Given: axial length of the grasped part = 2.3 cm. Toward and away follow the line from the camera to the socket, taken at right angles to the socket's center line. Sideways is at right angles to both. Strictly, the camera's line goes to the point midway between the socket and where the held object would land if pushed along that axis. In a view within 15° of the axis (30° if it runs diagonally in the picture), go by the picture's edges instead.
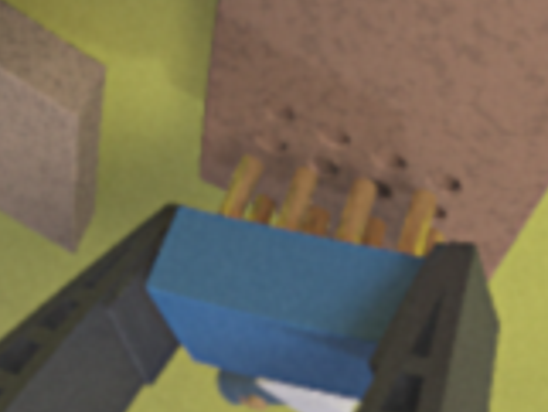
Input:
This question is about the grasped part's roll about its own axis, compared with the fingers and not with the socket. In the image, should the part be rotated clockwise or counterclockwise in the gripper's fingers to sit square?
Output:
counterclockwise
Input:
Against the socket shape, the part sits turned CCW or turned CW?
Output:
CCW
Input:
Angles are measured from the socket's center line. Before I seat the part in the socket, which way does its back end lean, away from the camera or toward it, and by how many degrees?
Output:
Toward the camera, by 2 degrees.
